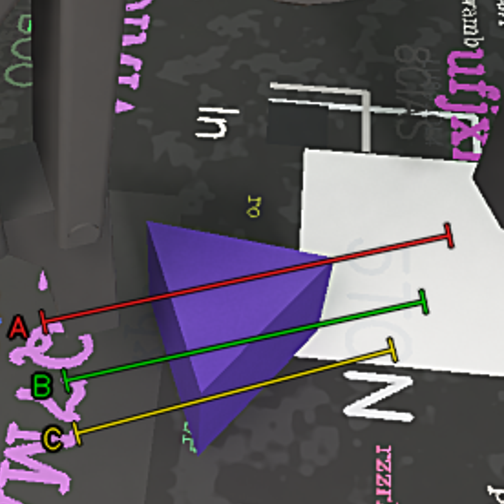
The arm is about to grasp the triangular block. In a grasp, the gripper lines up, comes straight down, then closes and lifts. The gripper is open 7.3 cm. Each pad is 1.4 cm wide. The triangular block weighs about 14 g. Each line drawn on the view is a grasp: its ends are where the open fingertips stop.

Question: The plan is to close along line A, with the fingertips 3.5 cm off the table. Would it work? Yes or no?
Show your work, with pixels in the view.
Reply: Open fingertips: [43, 321] and [449, 235]
Way in: clear.
Between the pads: nothing. They close 0.8 cm short of it.
Answer: No
